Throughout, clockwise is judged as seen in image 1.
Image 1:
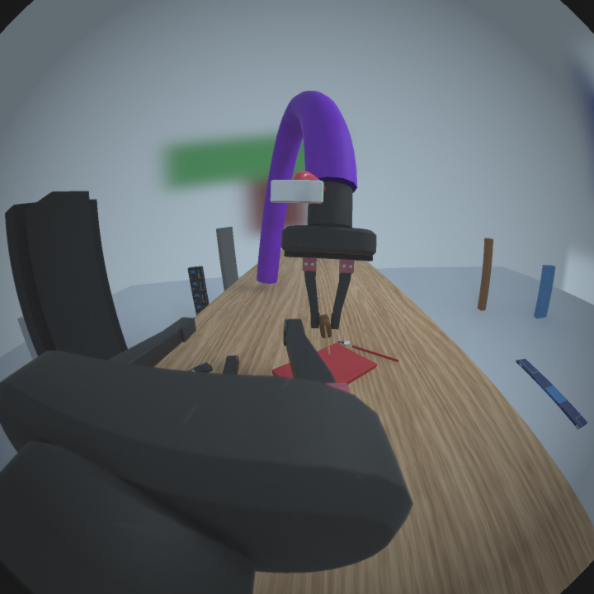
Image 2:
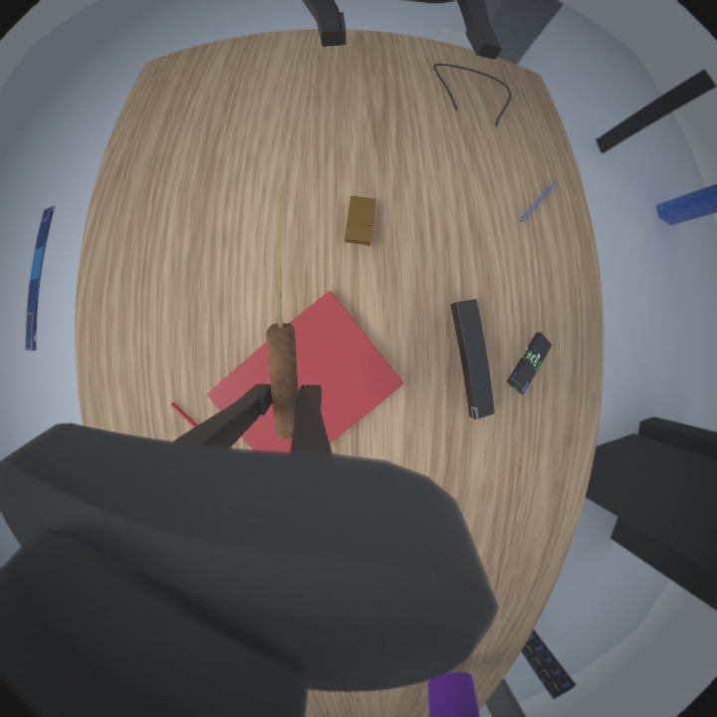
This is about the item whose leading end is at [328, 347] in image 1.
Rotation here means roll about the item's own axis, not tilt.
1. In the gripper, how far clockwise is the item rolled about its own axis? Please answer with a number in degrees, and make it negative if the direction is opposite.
-13
